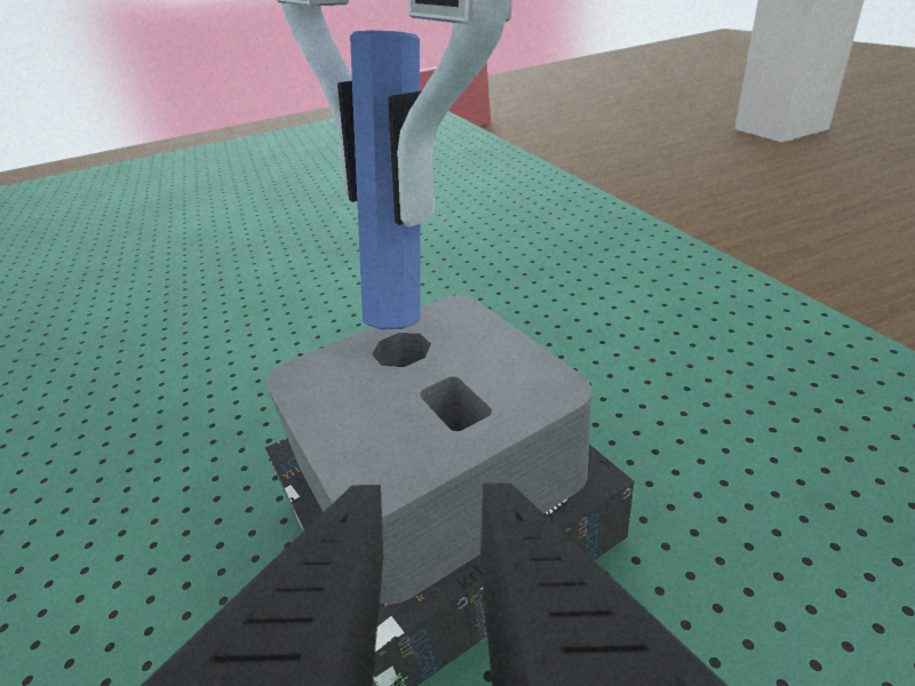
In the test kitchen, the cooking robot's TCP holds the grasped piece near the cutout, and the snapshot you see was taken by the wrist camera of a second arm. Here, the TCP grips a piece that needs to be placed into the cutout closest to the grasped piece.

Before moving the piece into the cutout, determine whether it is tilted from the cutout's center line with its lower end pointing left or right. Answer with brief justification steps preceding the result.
Lower end at [391, 320]
50 mm back along its center line: [386, 130]
If it were straight, that would be at [353, 139]
The difference has a component of 35.5 px right
At about 4.22 px/mm, that's 35.5 / 4.22 = 8.4 mm
Its back end leans asin(8.4 / 50) = 10° that way, so its lower end points left
Final answer: Left
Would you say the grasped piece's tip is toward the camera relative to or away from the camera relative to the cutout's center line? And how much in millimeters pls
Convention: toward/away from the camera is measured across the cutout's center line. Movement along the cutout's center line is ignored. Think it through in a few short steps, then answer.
Lower end at [391, 320], cutout at [401, 349]
Gap along the axis ≈ 8.7 mm
Pushed straight in, it lands at [396, 345]
Its miss has a component of 5.0 px away from the camera
Scale that way ≈ 1.99 px/mm
Offset = 5.0 / 1.99 = 2.5 mm
Final answer: Away, 2.5 mm
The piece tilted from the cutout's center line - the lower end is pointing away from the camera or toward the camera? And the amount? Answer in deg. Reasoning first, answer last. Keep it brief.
If it were straight, the piece would be seen about 58° from end-on
It's seen about 69° from end-on
Its back end leans 69 - 58 = 11° away from the camera, so its lower end points toward the camera
Final answer: Toward, 11°
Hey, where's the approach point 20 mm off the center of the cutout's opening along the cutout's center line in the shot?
[389, 288]
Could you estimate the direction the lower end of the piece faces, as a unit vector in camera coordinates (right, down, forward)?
[-0.03, 0.92, 0.39]
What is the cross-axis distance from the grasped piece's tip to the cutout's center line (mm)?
2.8 mm
